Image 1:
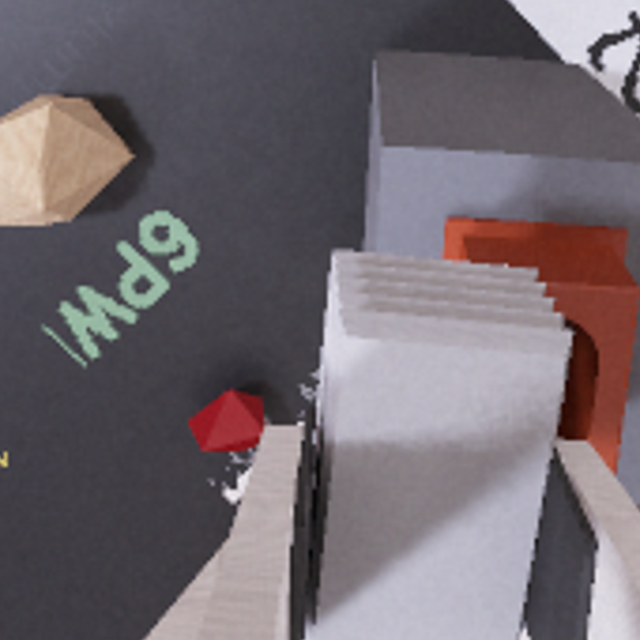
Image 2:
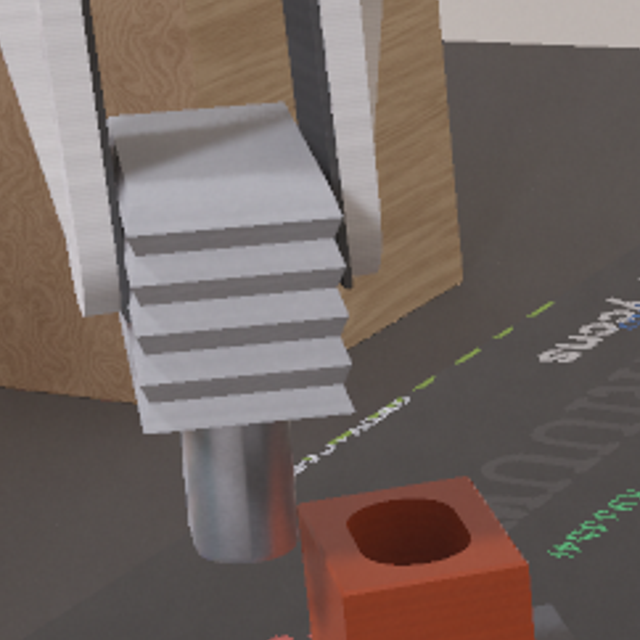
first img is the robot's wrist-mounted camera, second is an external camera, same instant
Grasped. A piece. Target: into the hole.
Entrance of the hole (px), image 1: [546, 393]
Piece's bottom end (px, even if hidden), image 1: [399, 389]
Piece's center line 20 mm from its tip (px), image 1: [411, 456]
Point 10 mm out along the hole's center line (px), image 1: [556, 424]
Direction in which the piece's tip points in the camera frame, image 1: [-0.03, -0.41, 0.91]
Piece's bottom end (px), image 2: [243, 533]
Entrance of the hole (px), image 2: [408, 530]
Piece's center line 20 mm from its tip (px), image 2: [229, 354]
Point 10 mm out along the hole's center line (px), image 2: [399, 444]
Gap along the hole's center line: 3 mm
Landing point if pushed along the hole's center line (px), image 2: [246, 556]
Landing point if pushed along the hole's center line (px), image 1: [398, 381]
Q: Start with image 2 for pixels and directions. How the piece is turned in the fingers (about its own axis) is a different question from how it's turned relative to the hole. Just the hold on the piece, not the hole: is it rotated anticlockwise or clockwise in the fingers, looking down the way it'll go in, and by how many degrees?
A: Clockwise, 3°
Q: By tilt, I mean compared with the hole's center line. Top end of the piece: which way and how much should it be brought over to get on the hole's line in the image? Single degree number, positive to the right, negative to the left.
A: -2°
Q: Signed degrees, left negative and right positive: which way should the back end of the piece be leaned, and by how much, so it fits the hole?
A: -2°
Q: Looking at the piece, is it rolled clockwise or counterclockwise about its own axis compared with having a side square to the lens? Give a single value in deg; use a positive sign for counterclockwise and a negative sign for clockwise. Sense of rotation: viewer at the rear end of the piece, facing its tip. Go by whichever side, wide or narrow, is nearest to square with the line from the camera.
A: 4
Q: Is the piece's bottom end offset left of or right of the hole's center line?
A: Left
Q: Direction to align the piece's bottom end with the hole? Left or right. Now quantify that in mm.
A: 18 mm right
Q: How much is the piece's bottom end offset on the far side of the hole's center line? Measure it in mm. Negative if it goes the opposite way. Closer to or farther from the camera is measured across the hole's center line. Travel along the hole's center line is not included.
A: -2
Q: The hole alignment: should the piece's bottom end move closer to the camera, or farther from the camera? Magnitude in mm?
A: 2 mm farther
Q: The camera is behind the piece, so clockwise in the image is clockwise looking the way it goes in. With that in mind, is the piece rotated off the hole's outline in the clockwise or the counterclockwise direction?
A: It's rotated off in the clockwise direction.
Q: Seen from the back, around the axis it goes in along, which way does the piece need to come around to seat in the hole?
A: Counterclockwise
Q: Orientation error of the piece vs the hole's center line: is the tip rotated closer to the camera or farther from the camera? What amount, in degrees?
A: 0°
